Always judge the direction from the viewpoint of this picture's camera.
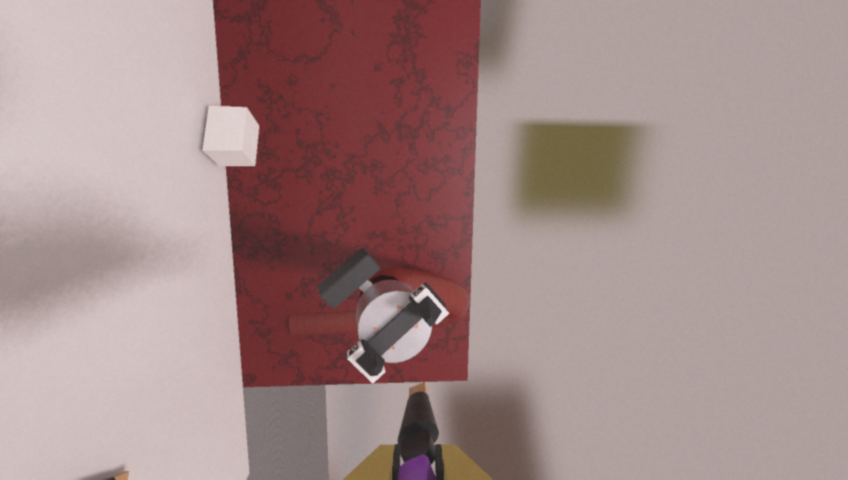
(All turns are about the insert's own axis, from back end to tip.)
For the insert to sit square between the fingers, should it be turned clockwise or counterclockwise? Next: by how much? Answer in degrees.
clockwise, 22°
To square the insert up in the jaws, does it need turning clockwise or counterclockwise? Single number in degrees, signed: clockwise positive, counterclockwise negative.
+22
